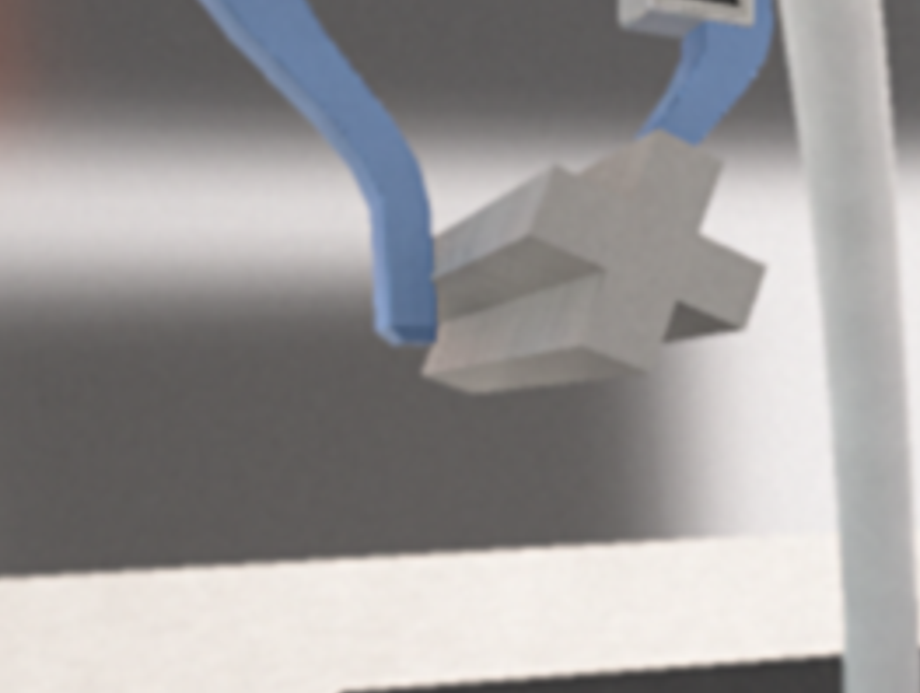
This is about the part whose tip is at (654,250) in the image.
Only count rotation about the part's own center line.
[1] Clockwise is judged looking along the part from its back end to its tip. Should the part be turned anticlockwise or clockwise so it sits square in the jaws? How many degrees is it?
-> Clockwise, 22 degrees
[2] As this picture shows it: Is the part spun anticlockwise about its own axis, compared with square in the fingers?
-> No
